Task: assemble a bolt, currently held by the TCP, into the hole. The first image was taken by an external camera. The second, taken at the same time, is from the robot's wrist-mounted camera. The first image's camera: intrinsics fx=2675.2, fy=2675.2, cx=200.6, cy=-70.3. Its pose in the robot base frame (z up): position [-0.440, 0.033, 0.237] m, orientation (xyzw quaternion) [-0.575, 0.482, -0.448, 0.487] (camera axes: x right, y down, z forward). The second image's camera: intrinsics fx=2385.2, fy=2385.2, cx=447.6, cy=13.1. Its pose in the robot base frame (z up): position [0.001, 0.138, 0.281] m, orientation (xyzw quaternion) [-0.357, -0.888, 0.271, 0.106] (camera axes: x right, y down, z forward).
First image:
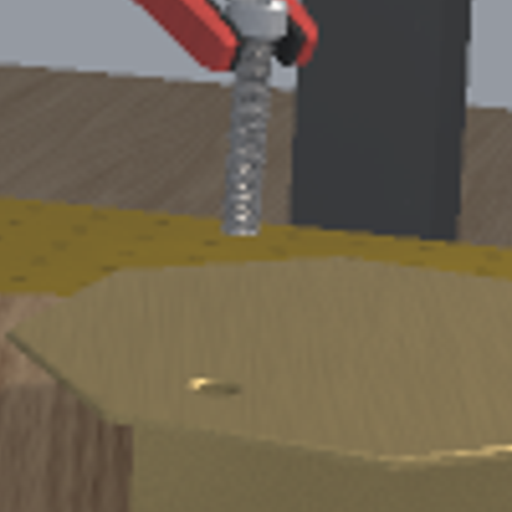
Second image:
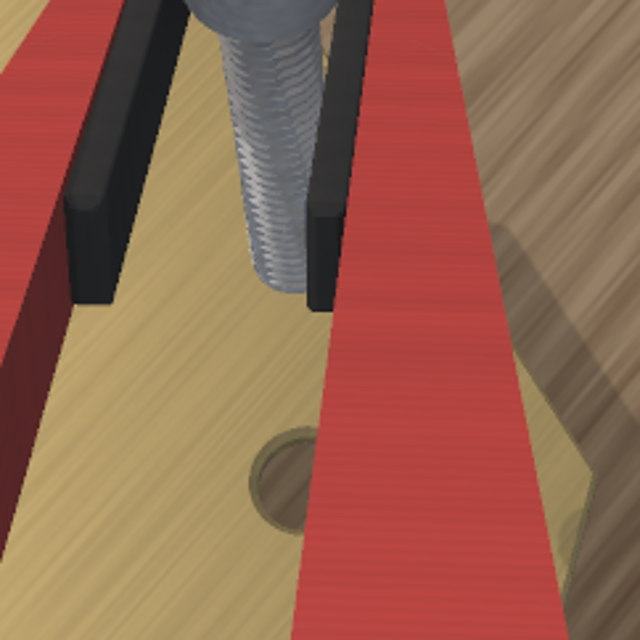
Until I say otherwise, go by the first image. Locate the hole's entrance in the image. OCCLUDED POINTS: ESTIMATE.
[214, 387]
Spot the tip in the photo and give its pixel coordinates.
[240, 231]
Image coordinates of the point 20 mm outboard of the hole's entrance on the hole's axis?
[220, 262]
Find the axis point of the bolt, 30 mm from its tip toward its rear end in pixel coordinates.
[255, 39]
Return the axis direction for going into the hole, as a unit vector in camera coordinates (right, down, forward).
[-0.05, 0.99, 0.13]
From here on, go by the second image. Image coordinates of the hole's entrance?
[307, 480]
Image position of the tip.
[295, 257]
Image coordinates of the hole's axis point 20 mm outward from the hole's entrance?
[290, 363]
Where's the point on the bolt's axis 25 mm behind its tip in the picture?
[270, 38]
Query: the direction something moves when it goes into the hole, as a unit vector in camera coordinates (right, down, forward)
[0.01, 0.56, 0.83]
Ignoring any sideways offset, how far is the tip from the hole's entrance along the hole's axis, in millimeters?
25.9 mm
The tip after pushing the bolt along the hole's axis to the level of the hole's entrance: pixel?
[315, 419]
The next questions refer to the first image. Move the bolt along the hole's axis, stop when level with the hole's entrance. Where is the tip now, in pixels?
[232, 396]
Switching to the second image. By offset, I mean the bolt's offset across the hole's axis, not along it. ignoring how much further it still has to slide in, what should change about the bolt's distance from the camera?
make it closer
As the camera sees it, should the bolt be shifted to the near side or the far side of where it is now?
the near side
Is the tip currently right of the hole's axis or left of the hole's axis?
Right
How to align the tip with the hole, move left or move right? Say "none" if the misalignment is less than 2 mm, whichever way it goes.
none
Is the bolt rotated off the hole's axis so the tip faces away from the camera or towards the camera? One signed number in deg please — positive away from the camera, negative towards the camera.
-2
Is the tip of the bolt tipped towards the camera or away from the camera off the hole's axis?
Towards
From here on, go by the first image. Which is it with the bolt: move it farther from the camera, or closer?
Move it farther from the camera, 4.1 mm.
